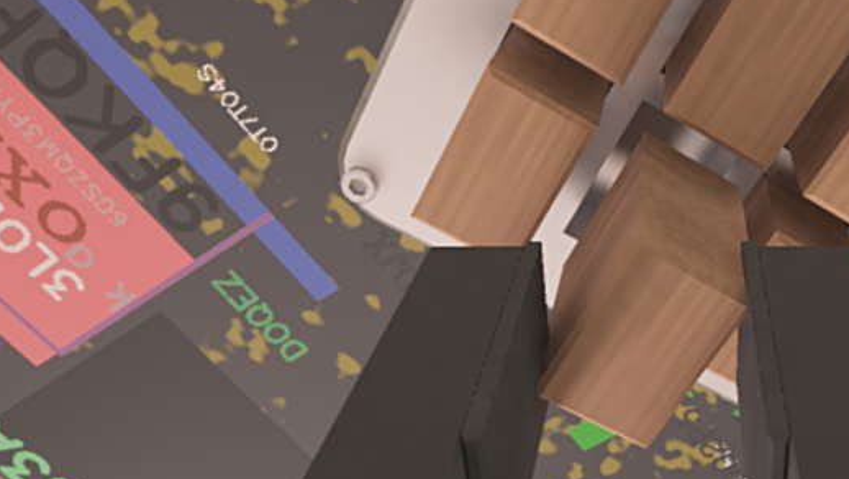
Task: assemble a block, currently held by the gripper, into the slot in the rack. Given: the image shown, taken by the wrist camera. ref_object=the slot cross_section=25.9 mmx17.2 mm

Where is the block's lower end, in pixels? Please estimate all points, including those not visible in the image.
(649, 223)
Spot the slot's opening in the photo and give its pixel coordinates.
(648, 195)
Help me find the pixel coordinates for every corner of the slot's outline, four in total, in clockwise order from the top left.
(642, 99), (737, 156), (652, 281), (562, 232)
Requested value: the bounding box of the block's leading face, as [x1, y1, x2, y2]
[572, 138, 730, 301]
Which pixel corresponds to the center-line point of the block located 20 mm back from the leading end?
(645, 286)
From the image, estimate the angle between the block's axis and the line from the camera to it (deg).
24
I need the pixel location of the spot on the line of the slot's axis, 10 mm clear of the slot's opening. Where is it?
(646, 220)
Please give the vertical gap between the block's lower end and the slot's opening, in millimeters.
10.4
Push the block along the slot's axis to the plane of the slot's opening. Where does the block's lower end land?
(651, 197)
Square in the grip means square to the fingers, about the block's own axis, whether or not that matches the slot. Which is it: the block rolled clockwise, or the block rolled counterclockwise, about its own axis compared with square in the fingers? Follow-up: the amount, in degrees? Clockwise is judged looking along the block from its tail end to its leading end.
32° clockwise
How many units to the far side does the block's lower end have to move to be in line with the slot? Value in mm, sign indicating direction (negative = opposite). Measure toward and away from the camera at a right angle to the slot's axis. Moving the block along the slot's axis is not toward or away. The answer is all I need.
-0.3
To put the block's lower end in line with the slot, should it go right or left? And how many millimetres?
0.5 mm left
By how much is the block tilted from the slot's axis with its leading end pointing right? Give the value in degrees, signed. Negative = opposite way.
0
